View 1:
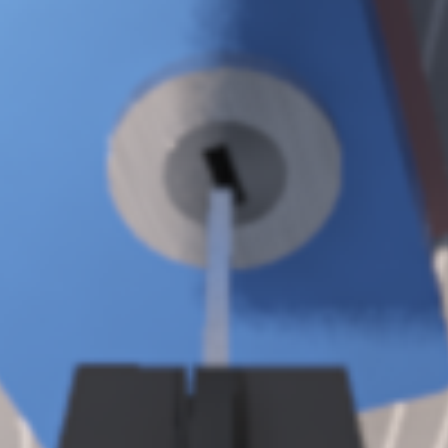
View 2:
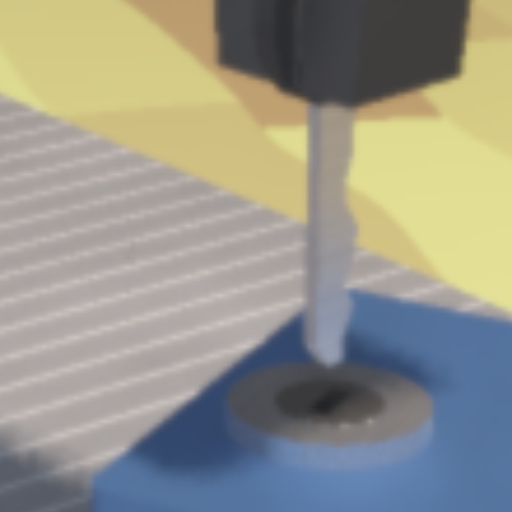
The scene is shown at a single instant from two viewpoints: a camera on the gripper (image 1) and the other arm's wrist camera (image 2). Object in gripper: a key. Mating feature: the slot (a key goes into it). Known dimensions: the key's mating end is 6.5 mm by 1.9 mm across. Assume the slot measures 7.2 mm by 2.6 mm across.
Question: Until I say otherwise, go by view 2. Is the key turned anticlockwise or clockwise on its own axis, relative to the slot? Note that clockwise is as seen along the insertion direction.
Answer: clockwise
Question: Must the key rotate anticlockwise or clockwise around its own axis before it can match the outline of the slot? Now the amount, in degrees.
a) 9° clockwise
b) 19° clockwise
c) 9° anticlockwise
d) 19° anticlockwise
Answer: d
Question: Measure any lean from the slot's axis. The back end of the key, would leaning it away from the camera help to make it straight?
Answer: Yes
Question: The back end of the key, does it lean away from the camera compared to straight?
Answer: No
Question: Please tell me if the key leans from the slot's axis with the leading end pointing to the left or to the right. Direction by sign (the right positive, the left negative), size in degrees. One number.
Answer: 1
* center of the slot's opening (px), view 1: (224, 176)
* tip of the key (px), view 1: (220, 202)
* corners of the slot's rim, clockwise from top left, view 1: (200, 150), (225, 142), (248, 201), (224, 208)
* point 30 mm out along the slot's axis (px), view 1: (227, 386)
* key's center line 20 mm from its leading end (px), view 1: (217, 332)
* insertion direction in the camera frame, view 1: [-0.02, -0.77, 0.63]
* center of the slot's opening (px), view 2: (330, 402)
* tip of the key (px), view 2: (329, 360)
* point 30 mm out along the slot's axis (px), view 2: (342, 147)
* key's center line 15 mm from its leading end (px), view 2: (332, 236)
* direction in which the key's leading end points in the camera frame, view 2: [-0.02, 0.87, 0.49]
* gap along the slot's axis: 6 mm
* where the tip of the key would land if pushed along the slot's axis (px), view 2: (327, 405)
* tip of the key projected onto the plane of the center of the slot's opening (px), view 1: (220, 168)
